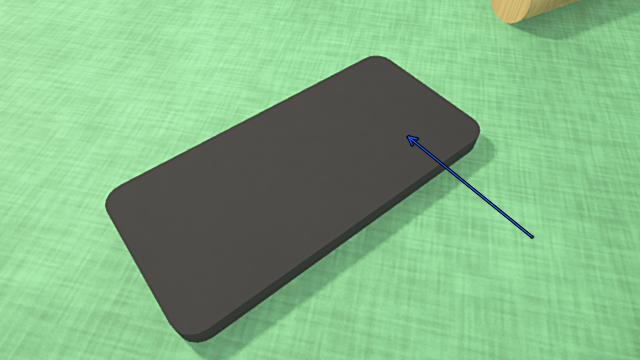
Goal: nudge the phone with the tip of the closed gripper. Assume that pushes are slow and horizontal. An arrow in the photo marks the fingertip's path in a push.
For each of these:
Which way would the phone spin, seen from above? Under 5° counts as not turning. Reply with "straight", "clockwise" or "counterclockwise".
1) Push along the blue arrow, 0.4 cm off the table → counterclockwise
